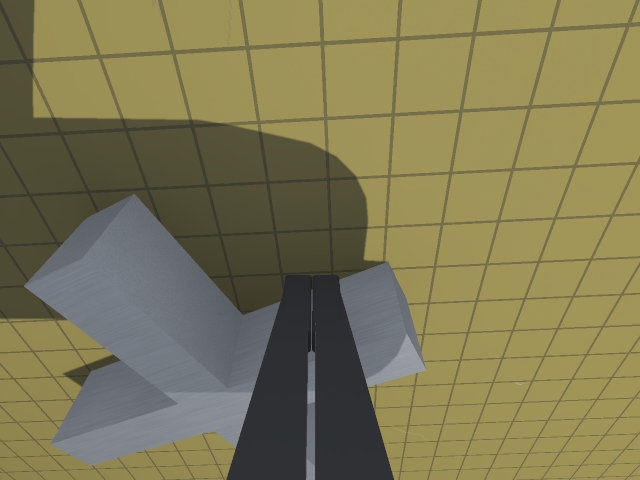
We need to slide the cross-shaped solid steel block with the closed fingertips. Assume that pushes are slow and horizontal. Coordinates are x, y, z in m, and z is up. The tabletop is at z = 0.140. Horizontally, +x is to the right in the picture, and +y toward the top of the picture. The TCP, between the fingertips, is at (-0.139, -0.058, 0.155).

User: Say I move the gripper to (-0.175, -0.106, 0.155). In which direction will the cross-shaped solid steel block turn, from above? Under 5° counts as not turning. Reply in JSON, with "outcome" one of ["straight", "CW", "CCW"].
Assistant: {"outcome": "straight"}

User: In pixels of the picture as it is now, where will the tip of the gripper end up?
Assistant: (217, 380)
